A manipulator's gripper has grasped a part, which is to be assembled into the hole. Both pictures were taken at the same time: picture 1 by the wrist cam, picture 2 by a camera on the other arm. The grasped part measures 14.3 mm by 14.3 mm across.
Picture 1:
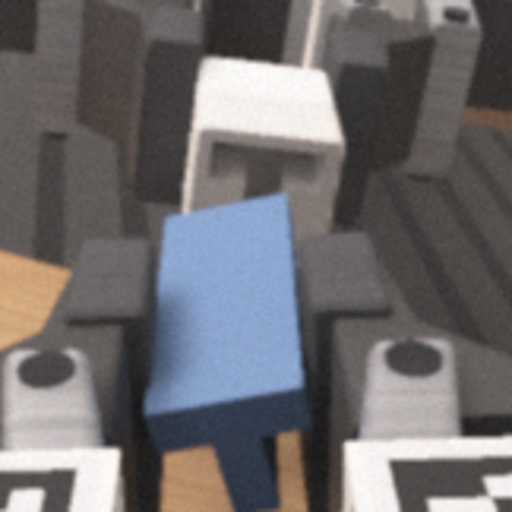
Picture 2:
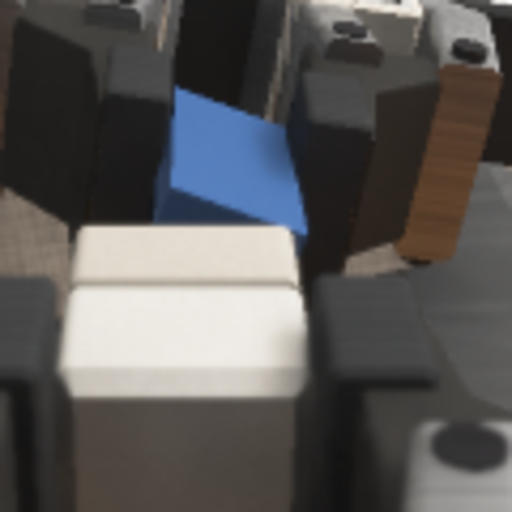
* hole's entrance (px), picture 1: [261, 198]
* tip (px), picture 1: [239, 255]
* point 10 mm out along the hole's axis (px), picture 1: [264, 236]
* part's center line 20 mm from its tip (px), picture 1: [240, 362]
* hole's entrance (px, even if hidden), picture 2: [184, 318]
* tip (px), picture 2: [213, 274]
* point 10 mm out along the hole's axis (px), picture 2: [184, 268]
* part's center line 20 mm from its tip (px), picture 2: [210, 201]
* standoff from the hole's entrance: 12.2 mm
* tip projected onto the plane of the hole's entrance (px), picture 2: [215, 335]
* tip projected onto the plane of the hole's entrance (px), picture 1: [237, 208]

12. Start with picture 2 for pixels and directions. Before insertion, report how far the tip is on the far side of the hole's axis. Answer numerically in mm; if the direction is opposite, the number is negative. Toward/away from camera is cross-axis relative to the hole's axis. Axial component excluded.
1.8

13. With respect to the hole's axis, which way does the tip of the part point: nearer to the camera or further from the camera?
nearer

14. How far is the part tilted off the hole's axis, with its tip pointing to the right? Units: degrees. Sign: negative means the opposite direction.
0

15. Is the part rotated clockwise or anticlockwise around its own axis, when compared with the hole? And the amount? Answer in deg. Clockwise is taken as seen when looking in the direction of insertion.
anticlockwise, 21°
